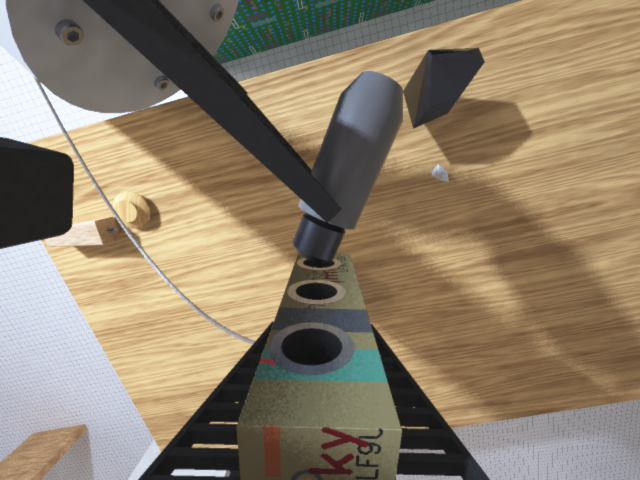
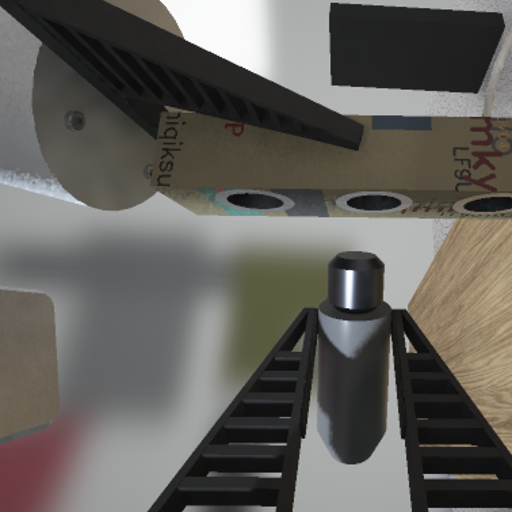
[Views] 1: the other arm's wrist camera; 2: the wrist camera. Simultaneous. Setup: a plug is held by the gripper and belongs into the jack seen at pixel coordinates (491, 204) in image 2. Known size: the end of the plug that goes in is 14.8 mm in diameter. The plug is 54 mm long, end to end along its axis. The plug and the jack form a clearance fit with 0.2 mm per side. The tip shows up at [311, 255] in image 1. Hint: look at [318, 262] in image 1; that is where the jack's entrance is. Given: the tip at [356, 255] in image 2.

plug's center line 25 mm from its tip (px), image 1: [340, 183]
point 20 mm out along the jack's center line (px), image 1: [319, 221]
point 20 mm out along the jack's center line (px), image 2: [497, 278]
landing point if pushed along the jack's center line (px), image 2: [357, 200]
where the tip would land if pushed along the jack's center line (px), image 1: [310, 296]
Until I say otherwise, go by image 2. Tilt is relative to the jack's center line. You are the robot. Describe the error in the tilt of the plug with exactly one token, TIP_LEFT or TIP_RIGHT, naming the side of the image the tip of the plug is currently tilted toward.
TIP_RIGHT
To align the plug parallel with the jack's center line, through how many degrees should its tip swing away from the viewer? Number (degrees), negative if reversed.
20
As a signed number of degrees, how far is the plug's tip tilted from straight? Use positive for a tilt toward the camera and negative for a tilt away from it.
+20°
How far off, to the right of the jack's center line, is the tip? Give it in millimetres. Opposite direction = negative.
-36.1
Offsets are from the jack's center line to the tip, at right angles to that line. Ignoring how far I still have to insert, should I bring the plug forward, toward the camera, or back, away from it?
I should bring it back.
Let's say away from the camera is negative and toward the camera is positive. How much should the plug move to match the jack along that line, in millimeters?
-9.0 mm
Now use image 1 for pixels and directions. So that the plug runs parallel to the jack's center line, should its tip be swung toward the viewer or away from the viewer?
toward
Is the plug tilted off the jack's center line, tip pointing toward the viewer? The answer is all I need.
no
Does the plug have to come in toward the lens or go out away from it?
out
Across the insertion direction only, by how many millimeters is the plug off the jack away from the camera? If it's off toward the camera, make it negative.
-37.1 mm
